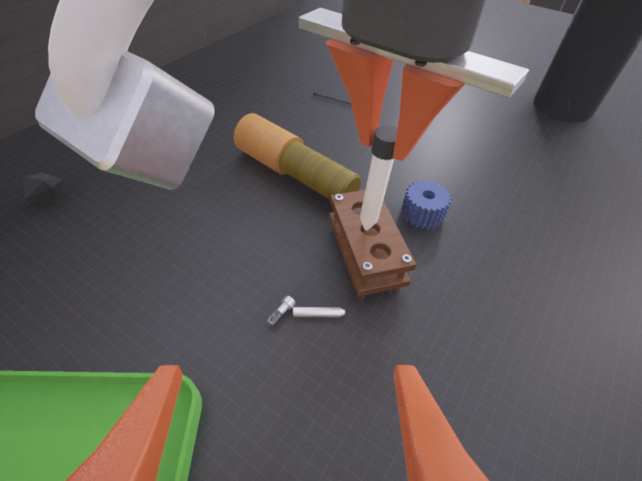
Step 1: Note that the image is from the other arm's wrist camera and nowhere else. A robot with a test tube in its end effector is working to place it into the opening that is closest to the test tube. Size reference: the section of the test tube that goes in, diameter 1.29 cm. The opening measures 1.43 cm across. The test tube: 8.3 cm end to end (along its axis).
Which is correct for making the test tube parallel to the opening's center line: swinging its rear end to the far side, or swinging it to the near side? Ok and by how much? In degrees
Far side, 1°

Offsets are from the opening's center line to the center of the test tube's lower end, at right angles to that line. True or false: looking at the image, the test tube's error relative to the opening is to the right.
False

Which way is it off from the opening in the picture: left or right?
Left

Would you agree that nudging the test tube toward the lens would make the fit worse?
Yes

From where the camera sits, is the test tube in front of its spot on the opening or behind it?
in front
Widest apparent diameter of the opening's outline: 19 px
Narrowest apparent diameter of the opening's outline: 14 px
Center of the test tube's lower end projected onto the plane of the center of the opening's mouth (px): (366, 229)
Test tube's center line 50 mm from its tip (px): (378, 177)
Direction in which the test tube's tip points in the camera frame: [-0.06, 0.63, 0.78]
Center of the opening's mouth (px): (370, 228)
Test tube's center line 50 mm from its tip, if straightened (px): (376, 176)
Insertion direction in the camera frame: [-0.03, 0.65, 0.76]
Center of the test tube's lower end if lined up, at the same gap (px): (370, 227)
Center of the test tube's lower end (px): (366, 228)
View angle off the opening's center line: 43°
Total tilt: 2°
